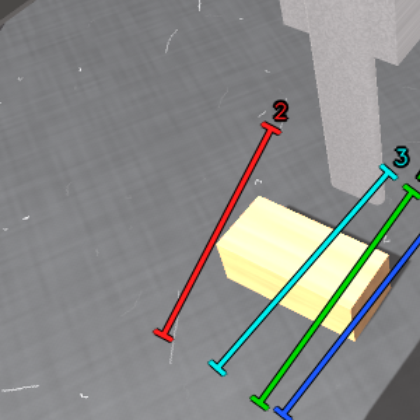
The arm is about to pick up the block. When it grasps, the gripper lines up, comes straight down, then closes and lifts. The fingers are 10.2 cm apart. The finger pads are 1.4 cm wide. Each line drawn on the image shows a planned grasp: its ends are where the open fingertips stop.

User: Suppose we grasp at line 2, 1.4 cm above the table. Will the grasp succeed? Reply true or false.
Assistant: false
